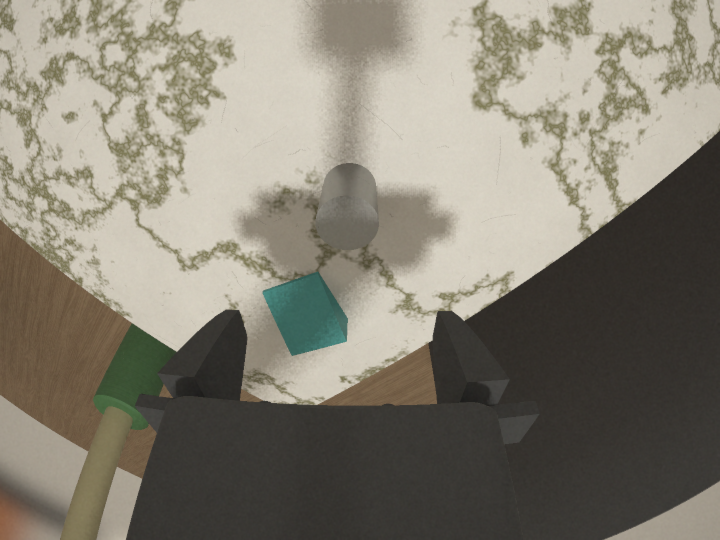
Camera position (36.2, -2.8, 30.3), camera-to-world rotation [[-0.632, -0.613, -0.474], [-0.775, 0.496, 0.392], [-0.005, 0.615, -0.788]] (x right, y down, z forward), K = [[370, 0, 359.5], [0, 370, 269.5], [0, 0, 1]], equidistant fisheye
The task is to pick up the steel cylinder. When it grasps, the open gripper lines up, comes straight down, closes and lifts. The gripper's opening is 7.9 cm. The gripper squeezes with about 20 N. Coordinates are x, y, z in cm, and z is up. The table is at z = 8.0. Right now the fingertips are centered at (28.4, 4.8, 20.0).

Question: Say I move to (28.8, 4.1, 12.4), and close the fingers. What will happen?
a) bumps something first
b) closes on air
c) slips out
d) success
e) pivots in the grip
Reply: d

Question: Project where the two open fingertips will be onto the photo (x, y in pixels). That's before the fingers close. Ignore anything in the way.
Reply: (278, 215) and (420, 215)

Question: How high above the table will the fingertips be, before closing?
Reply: 4.4 cm

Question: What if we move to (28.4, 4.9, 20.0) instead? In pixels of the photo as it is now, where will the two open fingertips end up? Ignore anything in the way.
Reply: (242, 324) and (433, 325)

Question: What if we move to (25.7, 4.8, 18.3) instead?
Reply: (294, 329) and (458, 329)
